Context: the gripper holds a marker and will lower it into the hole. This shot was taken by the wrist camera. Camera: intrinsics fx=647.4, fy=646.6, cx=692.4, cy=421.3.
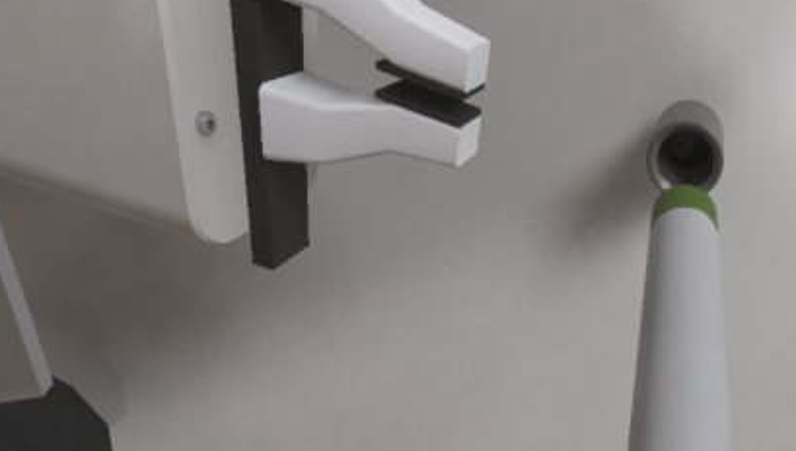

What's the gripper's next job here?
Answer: Swing the marker's rear end 3.0 degrees to the left and 5.3 degrees toward the viewer, pivoting on its leading end. Move the marker 0.0019 m to the left and 0.0013 m toward the viewer. Then push it straight in.
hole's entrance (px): (685, 162)
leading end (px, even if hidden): (684, 215)
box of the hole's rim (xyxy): [656, 131, 713, 191]
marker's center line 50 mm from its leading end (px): (682, 330)
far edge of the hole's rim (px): (680, 190)
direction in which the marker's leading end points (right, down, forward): [0.00, -0.68, 0.73]
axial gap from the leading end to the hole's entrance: 0.0408 m
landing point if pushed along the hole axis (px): (690, 167)
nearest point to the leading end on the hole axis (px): (677, 208)
